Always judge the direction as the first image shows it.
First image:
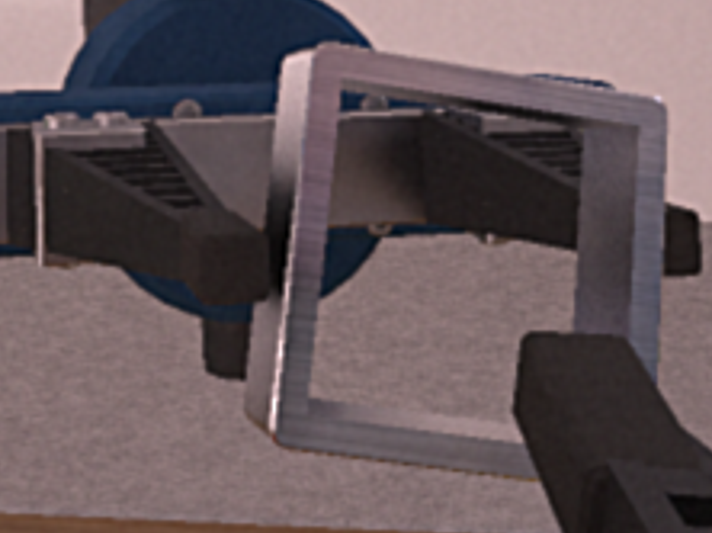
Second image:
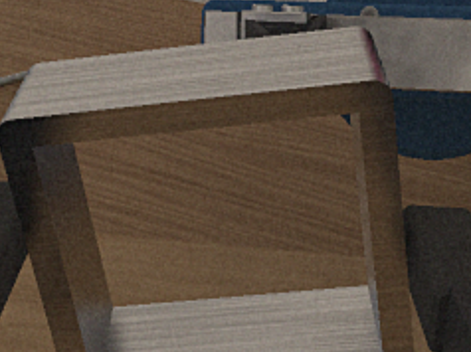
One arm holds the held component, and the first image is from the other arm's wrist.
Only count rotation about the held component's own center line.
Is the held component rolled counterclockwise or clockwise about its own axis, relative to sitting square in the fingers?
clockwise

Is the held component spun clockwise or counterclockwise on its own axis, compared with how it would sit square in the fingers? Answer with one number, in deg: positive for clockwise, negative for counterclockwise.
11
